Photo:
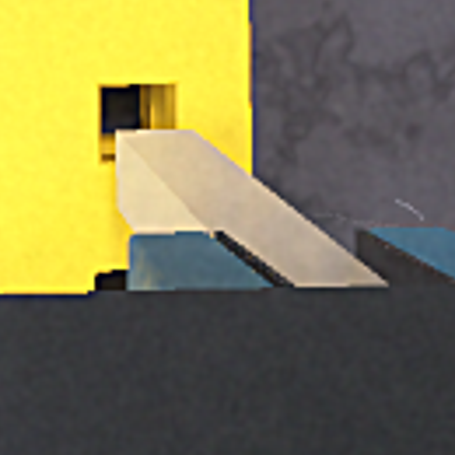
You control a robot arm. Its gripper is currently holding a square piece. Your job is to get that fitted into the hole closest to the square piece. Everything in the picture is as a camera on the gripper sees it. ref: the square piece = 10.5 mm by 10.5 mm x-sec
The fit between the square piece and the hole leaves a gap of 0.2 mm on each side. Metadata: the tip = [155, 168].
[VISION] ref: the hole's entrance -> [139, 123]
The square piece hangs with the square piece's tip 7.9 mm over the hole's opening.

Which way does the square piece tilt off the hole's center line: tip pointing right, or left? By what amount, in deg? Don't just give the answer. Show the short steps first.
Tip at [155, 168]
30 mm back along its center line: [208, 225]
If it were straight, that would be at [223, 222]
The difference has a component of 14.9 px left
At about 8.86 px/mm, that's 14.9 / 8.86 = 1.7 mm
Its rear end leans asin(1.7 / 30) = 3° that way, so its tip points right
Final answer: right, 3°

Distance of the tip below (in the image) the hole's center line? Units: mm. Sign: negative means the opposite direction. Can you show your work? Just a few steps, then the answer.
Tip at [155, 168], hole at [139, 123]
Gap along the axis ≈ 7.9 mm
Pushed straight in, it lands at [140, 157]
Its miss has a component of 34.0 px down in the image
Scale that way ≈ 6.99 px/mm
Offset = 34.0 / 6.99 = 4.9 mm
Final answer: 4.9

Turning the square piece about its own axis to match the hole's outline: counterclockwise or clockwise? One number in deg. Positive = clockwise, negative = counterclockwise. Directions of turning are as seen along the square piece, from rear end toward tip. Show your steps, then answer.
Across its tip, its midline runs from [116, 168] to [194, 168]
Matched to the hole, that would run from [116, 168] to [194, 168]
So it's rolled about 0°
Final answer: 0
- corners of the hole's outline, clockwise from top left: [100, 85], [176, 84], [178, 160], [101, 162]
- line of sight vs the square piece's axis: 16°
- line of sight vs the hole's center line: 17°
